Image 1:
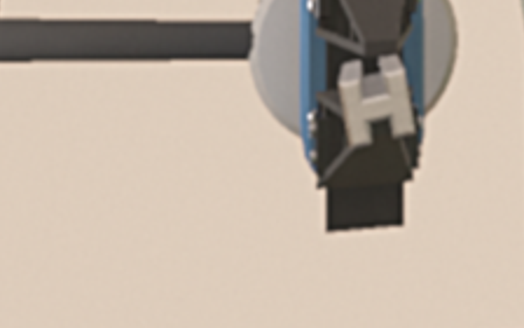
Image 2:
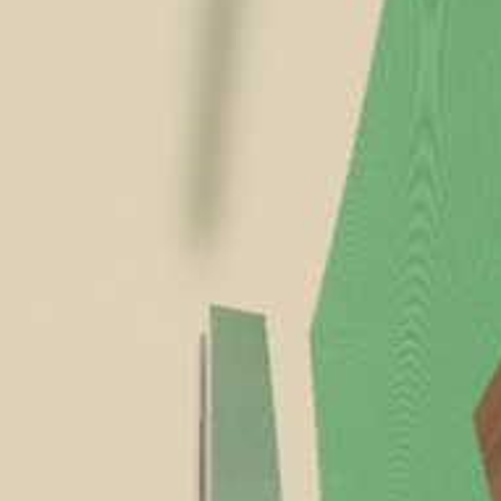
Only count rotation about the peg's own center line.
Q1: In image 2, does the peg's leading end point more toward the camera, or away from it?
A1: away
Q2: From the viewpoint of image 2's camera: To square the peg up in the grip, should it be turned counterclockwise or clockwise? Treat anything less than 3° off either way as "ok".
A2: counterclockwise
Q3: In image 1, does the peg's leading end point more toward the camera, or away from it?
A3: toward
